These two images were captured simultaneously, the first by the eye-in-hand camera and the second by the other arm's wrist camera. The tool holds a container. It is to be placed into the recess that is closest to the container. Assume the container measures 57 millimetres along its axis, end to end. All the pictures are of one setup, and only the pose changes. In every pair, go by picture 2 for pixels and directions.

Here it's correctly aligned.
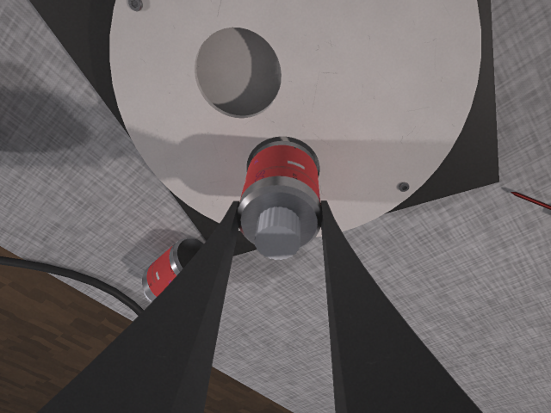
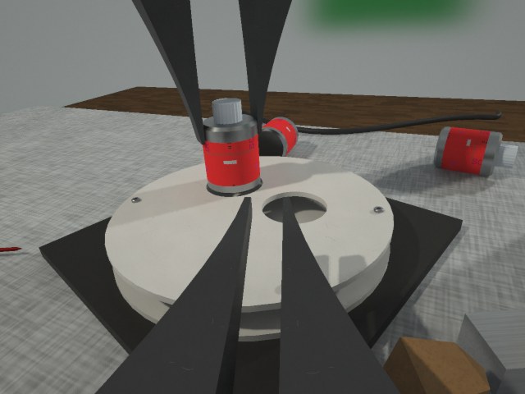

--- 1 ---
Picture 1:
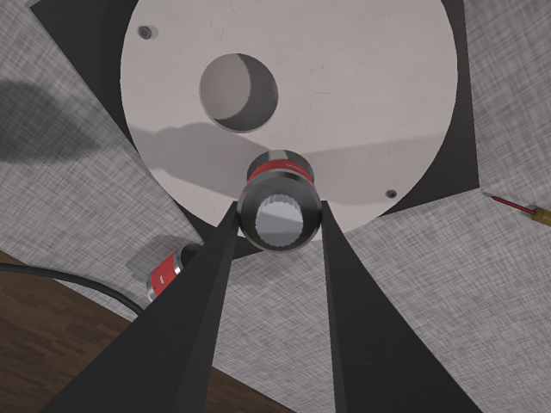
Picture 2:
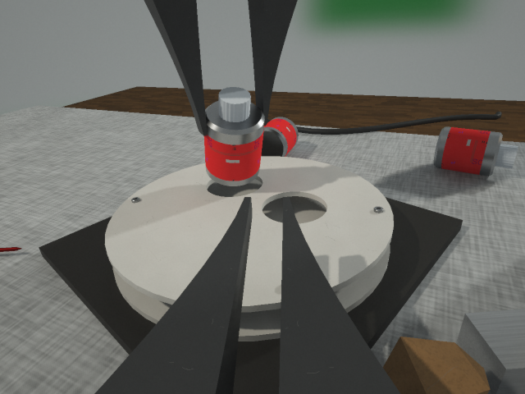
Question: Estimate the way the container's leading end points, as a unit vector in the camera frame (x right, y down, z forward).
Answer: [-0.08, 0.68, 0.73]

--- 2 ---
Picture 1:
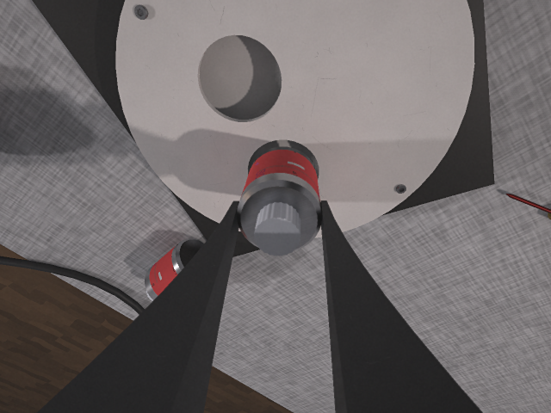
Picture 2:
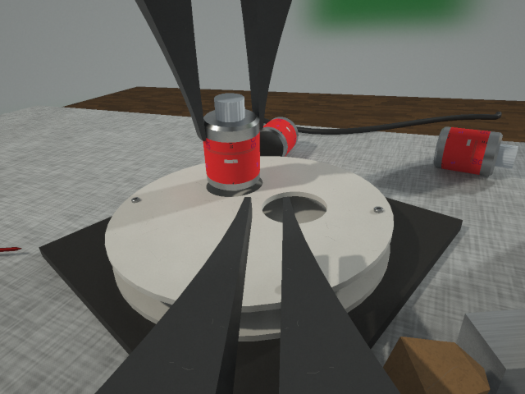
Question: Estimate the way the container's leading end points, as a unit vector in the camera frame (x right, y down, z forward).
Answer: [0.00, 0.83, 0.56]

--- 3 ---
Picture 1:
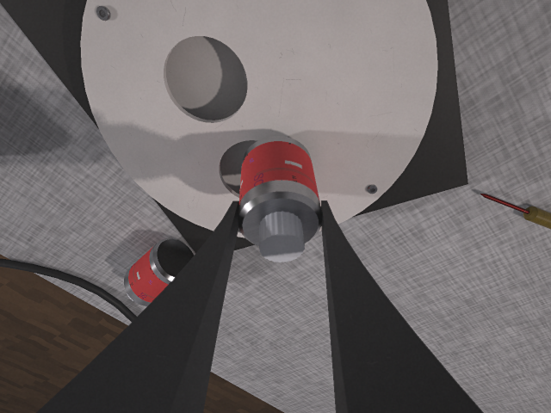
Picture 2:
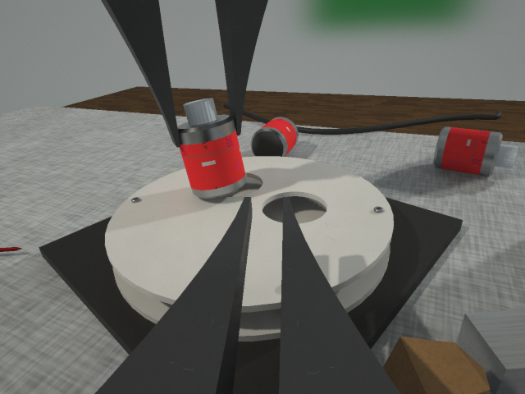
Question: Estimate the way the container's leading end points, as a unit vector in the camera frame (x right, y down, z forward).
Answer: [0.19, 0.90, 0.38]

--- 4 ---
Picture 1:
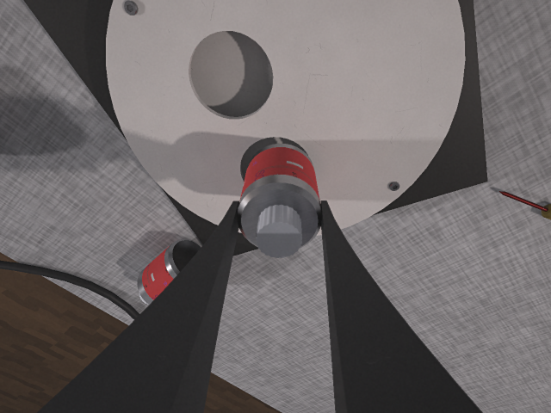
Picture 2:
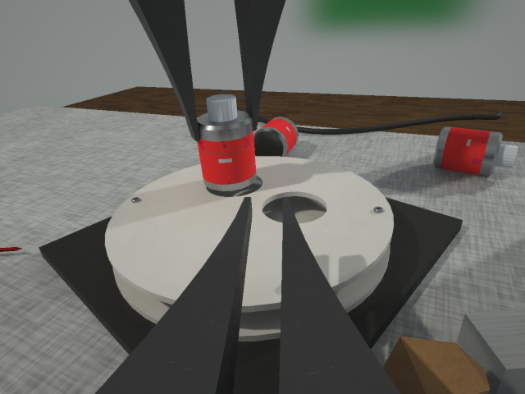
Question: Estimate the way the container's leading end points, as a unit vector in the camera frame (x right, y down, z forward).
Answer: [0.06, 0.86, 0.50]

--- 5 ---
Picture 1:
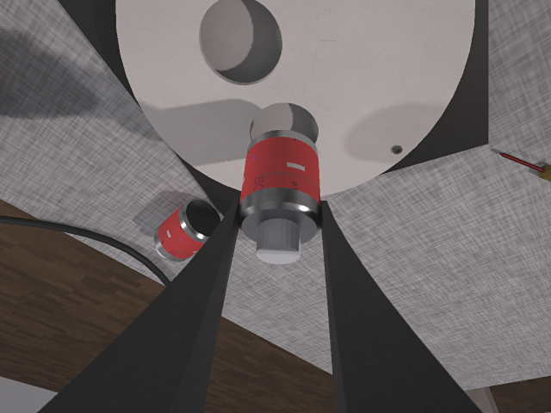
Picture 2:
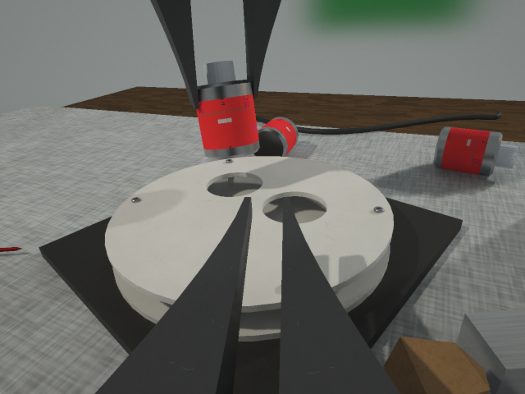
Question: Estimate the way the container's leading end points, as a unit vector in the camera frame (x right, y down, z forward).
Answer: [0.14, 0.95, 0.29]
